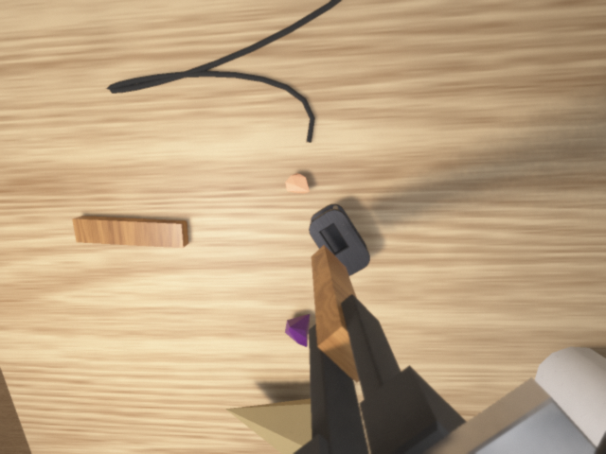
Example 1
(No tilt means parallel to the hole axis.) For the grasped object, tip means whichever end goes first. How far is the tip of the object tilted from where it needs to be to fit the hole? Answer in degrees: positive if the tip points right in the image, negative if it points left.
-4°

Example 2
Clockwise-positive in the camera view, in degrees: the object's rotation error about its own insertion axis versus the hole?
-10°

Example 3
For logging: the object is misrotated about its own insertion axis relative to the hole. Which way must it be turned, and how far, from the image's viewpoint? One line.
clockwise 10 degrees

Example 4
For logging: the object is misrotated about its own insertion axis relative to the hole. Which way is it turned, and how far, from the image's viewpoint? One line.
counterclockwise 10 degrees

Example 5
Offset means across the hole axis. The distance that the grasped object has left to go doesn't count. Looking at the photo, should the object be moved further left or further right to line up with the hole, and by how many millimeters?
Further right, 5.4 mm

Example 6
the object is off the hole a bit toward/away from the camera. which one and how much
away, 2.2 mm
